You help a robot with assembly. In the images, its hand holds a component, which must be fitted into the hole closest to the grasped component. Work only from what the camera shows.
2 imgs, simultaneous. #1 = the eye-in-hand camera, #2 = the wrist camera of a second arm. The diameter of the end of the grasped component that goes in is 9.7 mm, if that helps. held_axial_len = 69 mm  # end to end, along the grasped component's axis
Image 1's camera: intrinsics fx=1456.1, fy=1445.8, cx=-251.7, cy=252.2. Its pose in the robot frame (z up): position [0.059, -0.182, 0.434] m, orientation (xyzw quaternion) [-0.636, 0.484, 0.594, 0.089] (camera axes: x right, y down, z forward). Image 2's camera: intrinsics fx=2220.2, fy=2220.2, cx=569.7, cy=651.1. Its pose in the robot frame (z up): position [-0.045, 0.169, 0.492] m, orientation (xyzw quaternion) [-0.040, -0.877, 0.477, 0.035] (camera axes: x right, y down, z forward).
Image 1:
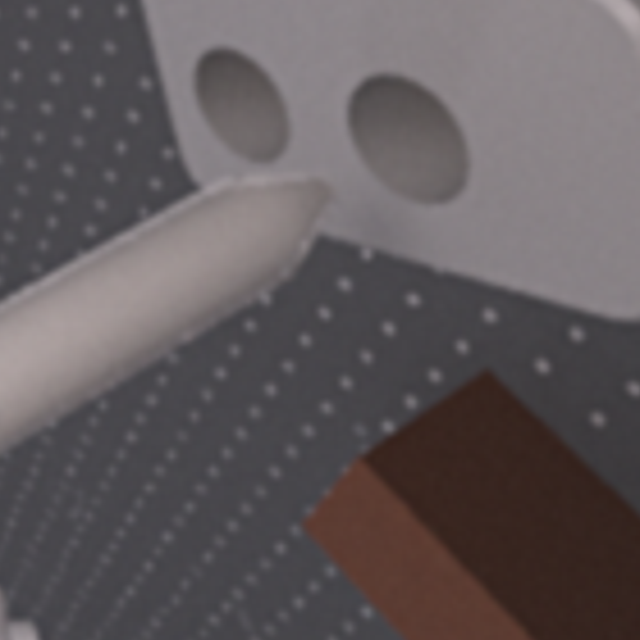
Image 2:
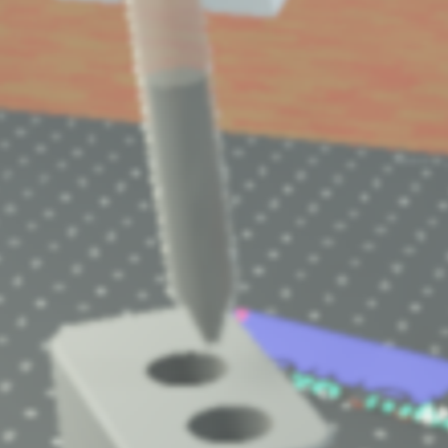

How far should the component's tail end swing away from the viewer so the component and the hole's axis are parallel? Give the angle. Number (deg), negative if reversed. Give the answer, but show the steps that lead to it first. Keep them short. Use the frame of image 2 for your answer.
If it were straight, the component would be seen about 65° from end-on
It's seen about 67° from end-on
Its tail end leans 67 - 65 = 2° away from the viewer, so its tip points toward the viewer
=> -2
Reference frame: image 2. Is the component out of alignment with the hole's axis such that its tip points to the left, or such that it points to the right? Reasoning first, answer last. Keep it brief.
Tip at (212, 345)
30 mm back along its center line: (184, 139)
If it were straight, that would be at (198, 140)
The difference has a component of 13.9 px to the left
At about 7.57 px/mm, that's 13.9 / 7.57 = 1.8 mm
Its tail end leans asin(1.8 / 30) = 3° that way, so its tip points to the right
=> Right
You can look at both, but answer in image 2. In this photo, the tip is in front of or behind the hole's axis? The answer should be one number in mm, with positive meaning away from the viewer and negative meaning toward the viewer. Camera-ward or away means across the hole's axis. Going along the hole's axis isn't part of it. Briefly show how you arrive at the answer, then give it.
Image 2: tip at (212, 345), hole at (187, 369)
Image 1: tip at (328, 186), hole at (406, 140)
Let g be the gap along the axis, d the offset away from image 2's camera, and s the offset to the right in image 2
s ≈ 3.8 mm
In image 2 it looks 3.1 mm out along the axis: 0.9 g + 0.43 d = 3.1
In image 1 it looks -0.1 mm across the axis (down is positive): 0.77 d + 0.64 s = -0.1
Solving: g = 5.0 mm, d = -3.3 mm
=> -3.3
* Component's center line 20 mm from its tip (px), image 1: (149, 290)
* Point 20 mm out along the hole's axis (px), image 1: (220, 253)
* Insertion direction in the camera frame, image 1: [0.84, -0.46, 0.28]
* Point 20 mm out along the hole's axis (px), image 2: (177, 237)
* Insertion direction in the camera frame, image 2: [-0.02, 0.84, 0.54]
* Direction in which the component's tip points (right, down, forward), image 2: [0.04, 0.85, 0.53]
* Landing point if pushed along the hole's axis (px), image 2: (214, 377)
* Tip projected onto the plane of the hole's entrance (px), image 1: (371, 160)
